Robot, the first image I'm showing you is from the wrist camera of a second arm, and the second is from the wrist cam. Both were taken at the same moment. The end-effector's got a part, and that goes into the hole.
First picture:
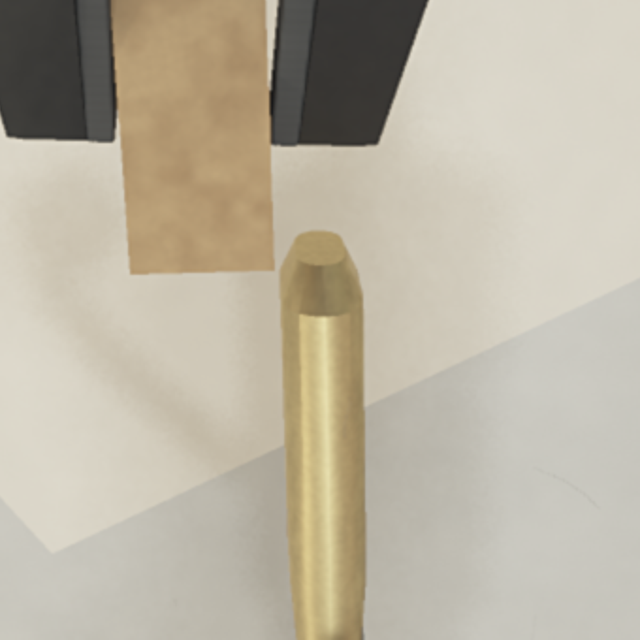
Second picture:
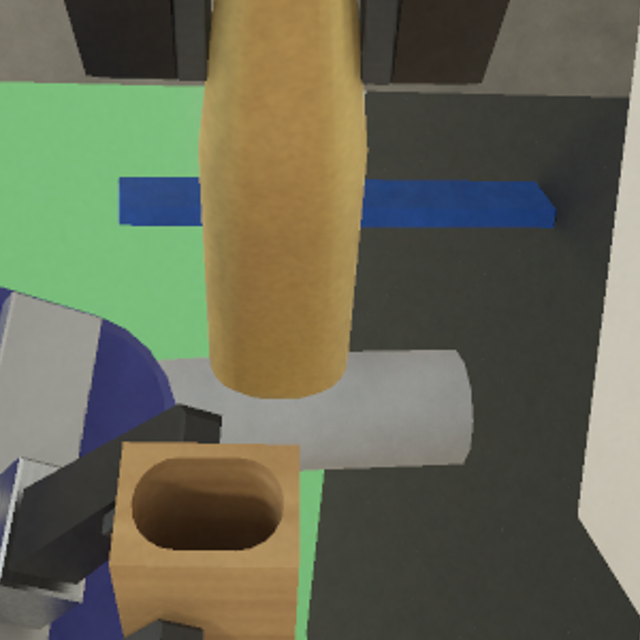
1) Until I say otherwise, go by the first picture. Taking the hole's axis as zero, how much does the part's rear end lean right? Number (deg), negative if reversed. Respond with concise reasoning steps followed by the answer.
Leading end at (319, 247)
30 mm back along its center line: (324, 508)
If it were straight, that would be at (324, 508)
The difference has a component of 0.0 px right
At about 9.47 px/mm, that's 0.0 / 9.47 = 0.0 mm
Its rear end leans asin(0.0 / 30) = 0° that way
Final answer: 0
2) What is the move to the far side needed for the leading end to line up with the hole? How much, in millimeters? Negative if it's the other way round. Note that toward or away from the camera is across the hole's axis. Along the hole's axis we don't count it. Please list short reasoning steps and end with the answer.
The first picture: leading end at (319, 247), hole at (205, 230)
The second picture: leading end at (278, 376), hole at (207, 502)
Let g be the gap along the axis, d the offset away from the first picture's camera, and s the offset to the right in the first picture
s ≈ 10.8 mm
In the first picture it looks 2.2 mm out along the axis: 0.92 g - 0.4 d + 0.02 s = 2.2
In the second picture it looks 7.9 mm across the axis (right is positive): 0.99 d + 0.12 s = 7.9
Solving: g = 5.1 mm, d = 6.7 mm
Final answer: -6.7
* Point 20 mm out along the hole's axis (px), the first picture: (215, 421)
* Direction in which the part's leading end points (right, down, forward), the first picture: [-0.05, -0.96, -0.26]
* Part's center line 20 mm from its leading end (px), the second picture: (280, 263)
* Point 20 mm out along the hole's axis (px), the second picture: (201, 401)
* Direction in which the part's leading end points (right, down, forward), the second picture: [-0.02, 0.72, 0.69]
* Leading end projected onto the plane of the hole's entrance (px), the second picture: (277, 401)
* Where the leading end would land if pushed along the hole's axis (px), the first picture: (318, 199)
